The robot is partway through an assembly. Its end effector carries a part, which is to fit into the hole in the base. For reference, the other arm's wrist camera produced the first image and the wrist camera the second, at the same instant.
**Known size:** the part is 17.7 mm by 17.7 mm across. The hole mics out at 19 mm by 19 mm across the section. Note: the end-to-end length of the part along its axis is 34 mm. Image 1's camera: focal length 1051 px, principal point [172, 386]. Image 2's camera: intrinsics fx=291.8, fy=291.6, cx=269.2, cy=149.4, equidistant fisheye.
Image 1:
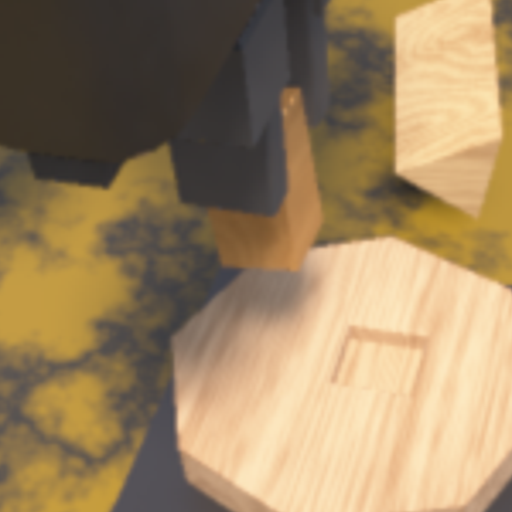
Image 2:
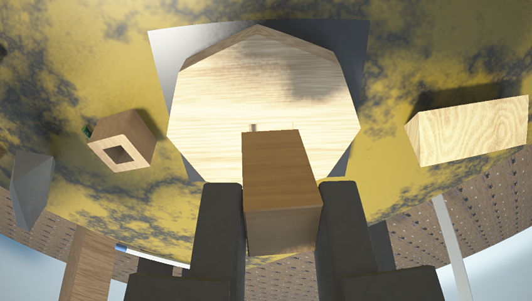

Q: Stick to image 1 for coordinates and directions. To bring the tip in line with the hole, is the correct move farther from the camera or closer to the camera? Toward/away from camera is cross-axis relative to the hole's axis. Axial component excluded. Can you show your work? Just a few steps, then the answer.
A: Image 1: tip at [273, 244], hole at [378, 356]
Image 2: tip at [270, 153], hole at [272, 140]
Let g be the gap along the axis, d the offset away from image 1's camera, and s the offset to the right in image 1
s ≈ -22.3 mm
In image 1 it looks 25.1 mm out along the axis: 0.65 g + 0.76 d + 0.05 s = 25.1
In image 2 it looks 4.0 mm out along the axis: 0.64 g - 0.22 d + 0.73 s = 4.0
Solving: g = 33.7 mm, d = 5.7 mm
=> Closer
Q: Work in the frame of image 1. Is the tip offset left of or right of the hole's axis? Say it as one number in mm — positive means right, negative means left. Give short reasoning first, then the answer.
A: Tip at [273, 244], hole at [378, 356]
Gap along the axis ≈ 33.7 mm
Pushed straight in, it lands at [284, 344]
Its miss has a component of 93.6 px left
Scale that way ≈ 4.19 px/mm
Offset = 93.6 / 4.19 = 22.3 mm
=> -22.3
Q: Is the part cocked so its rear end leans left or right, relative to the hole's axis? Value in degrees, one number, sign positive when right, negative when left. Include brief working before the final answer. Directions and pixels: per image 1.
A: Tip at [273, 244]
10 mm back along its center line: [265, 207]
If it were straight, that would be at [269, 210]
The difference has a component of 4.5 px left
At about 4.7 px/mm, that's 4.5 / 4.7 = 1.0 mm
Its rear end leans asin(1.0 / 10) = 6° that way, so its tip points right
=> -6
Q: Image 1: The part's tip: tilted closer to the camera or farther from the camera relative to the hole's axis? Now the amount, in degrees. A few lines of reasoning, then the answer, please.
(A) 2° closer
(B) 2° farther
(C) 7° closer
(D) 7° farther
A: If it were straight, the part would be seen about 47° from end-on
It's seen about 54° from end-on
Its rear end leans 54 - 47 = 7° farther from the camera, so its tip points closer to the camera
=> C
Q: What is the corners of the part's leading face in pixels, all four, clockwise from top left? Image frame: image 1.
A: [249, 219], [323, 222], [299, 272], [222, 267]
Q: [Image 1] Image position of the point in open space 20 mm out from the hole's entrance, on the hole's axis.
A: [378, 299]
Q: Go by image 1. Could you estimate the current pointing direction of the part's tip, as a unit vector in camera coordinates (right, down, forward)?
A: [0.24, 0.71, 0.67]
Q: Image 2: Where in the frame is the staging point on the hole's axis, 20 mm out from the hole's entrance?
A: [273, 171]
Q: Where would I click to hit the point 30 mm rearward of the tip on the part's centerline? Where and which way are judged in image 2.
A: [281, 223]
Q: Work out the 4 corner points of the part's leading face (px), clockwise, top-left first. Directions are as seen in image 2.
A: [241, 131], [298, 128], [295, 172], [244, 175]
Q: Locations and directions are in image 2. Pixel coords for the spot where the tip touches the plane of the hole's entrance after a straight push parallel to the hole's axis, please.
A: [268, 98]
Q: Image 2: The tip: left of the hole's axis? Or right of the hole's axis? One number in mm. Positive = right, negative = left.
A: -1.1
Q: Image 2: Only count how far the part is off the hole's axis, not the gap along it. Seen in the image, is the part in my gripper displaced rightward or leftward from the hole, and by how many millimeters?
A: Leftward, 1.1 mm
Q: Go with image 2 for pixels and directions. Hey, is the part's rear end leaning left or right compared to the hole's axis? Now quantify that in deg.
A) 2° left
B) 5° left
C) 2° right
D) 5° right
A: D
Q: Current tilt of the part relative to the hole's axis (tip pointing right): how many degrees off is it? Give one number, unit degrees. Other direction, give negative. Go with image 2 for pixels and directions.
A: -5
